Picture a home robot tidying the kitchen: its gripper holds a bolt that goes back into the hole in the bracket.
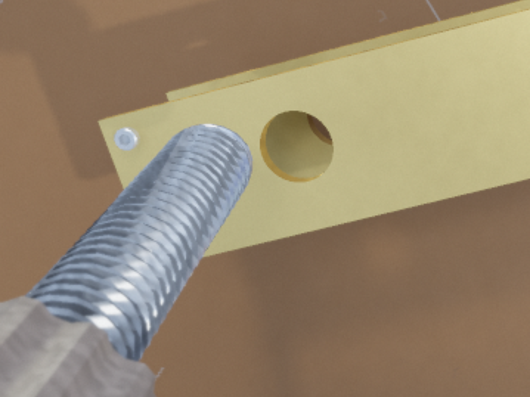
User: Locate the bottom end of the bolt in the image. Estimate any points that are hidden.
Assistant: [210, 161]

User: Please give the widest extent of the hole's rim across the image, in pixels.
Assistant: 76 px

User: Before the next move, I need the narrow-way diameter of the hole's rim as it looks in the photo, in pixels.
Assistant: 69 px

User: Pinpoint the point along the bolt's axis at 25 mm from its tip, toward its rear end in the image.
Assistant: [163, 223]

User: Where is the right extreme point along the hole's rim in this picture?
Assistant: [333, 147]

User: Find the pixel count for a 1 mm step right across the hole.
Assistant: 4.3

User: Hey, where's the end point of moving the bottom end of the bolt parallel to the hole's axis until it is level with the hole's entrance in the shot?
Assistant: [282, 116]

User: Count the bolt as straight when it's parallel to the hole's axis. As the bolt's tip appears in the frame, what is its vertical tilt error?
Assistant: Tip tilted up

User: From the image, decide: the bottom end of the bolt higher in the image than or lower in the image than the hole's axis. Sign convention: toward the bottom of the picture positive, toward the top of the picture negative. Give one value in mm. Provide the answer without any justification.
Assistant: -7.1

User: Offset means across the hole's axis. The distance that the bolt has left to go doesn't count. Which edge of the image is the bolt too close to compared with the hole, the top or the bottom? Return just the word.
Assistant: top
